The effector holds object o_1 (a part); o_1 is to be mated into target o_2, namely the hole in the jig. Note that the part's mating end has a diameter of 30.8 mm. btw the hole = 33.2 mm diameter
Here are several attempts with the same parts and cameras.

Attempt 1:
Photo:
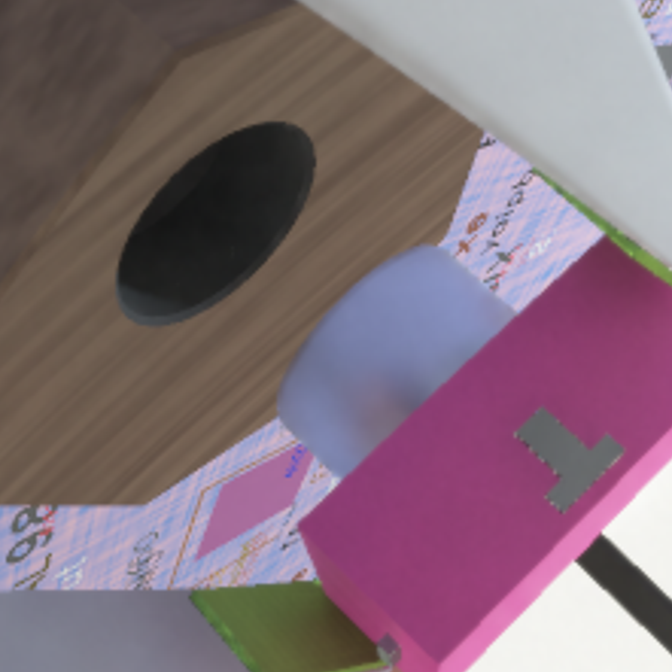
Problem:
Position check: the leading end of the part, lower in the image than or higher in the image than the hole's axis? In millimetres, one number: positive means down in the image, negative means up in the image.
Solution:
-2.8

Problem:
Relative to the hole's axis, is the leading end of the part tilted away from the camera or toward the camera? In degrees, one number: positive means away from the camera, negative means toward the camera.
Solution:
-4.2
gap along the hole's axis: 26.5 mm

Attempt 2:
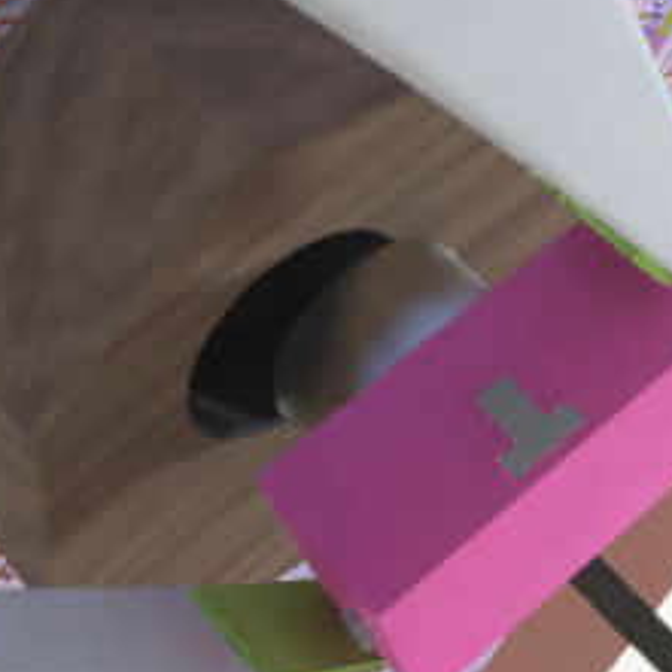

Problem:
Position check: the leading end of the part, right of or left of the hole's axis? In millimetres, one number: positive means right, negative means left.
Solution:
6.9

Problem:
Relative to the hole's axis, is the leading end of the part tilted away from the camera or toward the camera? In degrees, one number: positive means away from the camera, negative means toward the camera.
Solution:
0.4
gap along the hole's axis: 2.6 mm
